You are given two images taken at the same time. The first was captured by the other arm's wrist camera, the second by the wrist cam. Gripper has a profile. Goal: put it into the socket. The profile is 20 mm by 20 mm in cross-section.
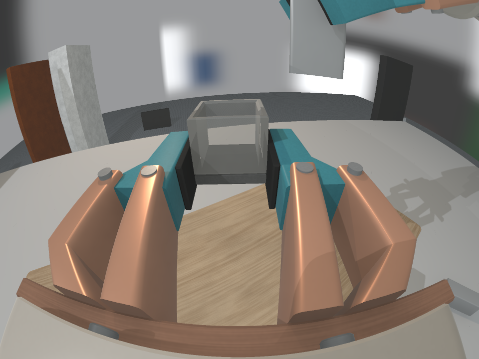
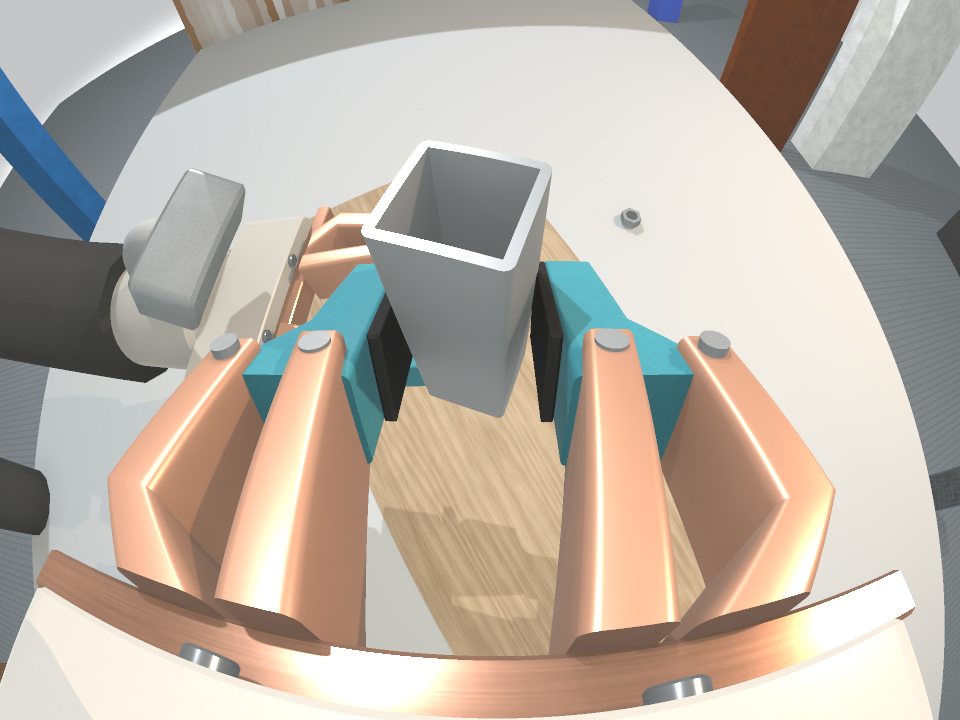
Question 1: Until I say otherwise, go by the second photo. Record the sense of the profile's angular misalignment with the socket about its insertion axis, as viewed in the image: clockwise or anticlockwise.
clockwise

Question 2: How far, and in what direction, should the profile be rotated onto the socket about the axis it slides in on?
15 degrees counterclockwise

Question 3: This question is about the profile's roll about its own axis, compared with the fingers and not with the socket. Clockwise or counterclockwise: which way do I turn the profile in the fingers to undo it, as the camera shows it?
counterclockwise

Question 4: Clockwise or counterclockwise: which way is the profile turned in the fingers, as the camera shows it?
clockwise

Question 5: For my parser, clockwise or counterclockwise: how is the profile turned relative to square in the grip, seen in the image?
clockwise

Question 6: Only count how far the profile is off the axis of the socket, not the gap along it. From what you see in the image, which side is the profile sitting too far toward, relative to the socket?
The right

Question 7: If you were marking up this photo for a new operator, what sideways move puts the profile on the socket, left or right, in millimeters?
Left, 1 mm

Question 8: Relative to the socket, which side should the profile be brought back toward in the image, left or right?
Left

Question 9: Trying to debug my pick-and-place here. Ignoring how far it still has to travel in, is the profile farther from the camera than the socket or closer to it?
Closer

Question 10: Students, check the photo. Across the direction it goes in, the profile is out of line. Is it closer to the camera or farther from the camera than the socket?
Closer
